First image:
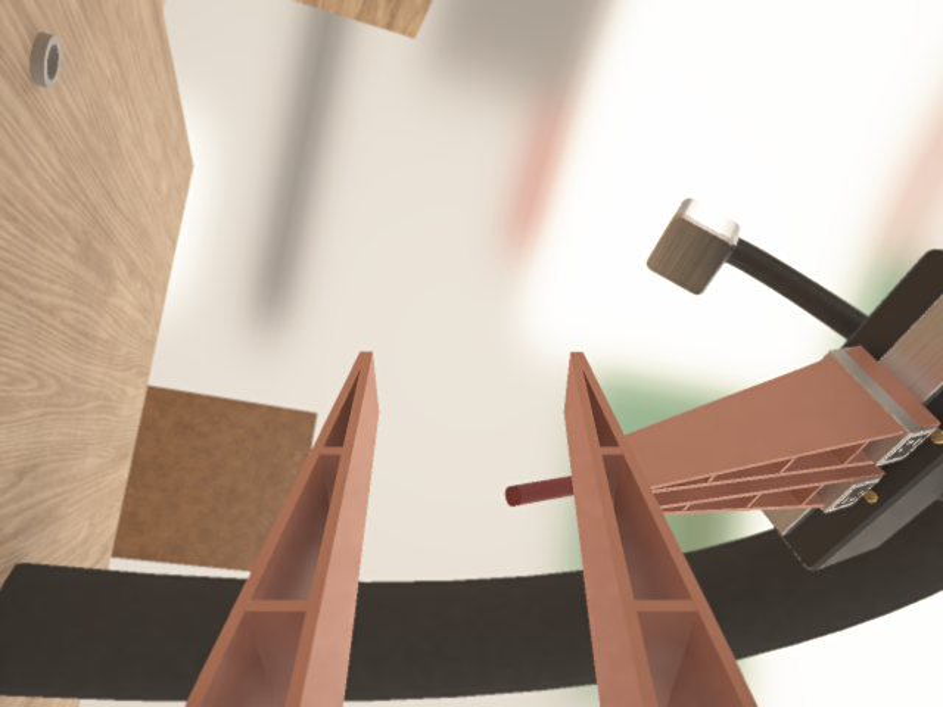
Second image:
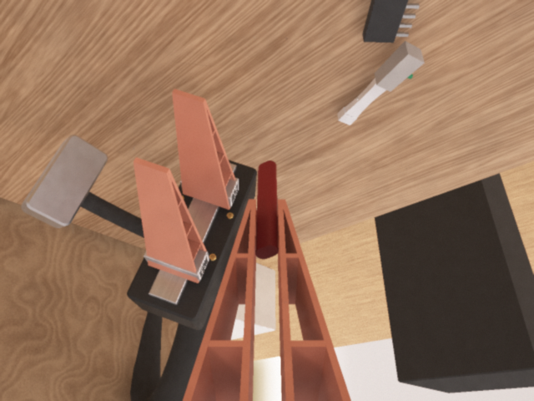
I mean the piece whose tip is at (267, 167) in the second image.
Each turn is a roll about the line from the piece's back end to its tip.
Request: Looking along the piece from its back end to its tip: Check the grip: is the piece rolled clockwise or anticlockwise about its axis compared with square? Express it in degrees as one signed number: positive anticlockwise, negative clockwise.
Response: 29.7
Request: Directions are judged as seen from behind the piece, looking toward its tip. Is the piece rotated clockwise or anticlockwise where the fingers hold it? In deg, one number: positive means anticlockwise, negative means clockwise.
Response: 29.7
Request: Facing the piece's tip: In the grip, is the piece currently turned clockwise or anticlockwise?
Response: clockwise
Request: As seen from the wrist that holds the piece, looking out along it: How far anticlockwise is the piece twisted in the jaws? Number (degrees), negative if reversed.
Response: 29.7
